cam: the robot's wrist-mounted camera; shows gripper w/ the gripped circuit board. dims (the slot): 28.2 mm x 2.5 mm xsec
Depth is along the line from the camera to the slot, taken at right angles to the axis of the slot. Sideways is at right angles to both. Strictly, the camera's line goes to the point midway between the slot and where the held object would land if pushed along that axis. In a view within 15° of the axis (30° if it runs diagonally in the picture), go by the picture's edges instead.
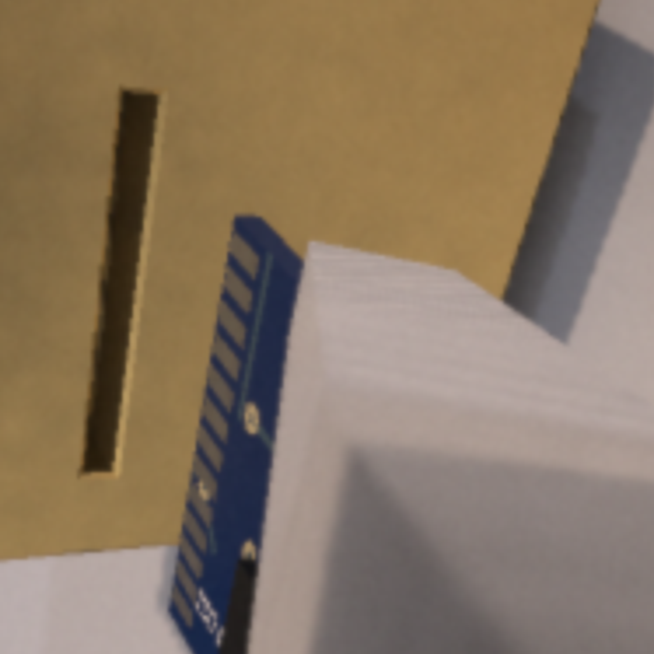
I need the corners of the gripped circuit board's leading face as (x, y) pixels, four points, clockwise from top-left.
(232, 213), (259, 214), (188, 606), (167, 609)
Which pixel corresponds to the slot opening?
(118, 304)
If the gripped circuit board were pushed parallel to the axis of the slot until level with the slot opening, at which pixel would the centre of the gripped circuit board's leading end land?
(117, 303)
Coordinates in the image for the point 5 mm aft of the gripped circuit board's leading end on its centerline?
(239, 477)
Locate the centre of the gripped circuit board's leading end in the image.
(208, 433)
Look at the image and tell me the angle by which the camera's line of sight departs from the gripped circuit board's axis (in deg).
38°
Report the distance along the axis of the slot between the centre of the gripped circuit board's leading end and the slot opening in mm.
17.4 mm
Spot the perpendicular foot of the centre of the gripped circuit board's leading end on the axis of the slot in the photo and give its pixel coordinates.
(209, 434)
